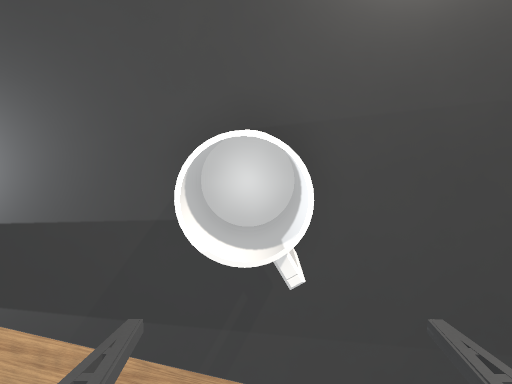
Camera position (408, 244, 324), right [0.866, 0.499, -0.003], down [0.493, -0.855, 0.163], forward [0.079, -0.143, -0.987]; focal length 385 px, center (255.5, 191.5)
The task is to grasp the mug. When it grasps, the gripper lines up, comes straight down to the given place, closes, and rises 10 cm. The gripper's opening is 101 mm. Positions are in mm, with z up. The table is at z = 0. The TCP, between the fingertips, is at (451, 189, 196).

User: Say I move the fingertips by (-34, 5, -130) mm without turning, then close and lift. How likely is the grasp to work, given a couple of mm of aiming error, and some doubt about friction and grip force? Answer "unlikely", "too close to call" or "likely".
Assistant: too close to call
